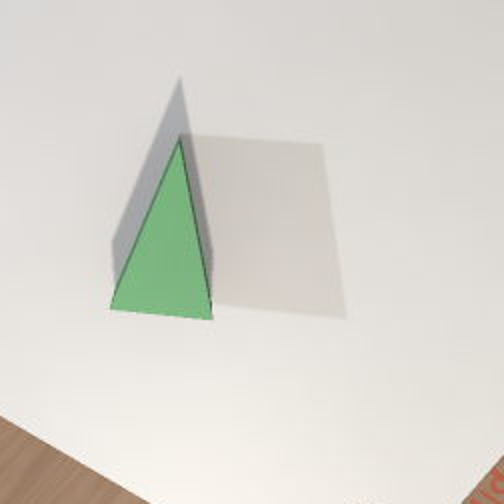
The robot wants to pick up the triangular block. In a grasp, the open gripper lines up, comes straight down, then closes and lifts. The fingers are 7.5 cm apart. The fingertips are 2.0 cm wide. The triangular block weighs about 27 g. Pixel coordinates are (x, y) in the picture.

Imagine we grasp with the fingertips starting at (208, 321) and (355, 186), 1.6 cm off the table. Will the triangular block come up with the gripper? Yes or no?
No
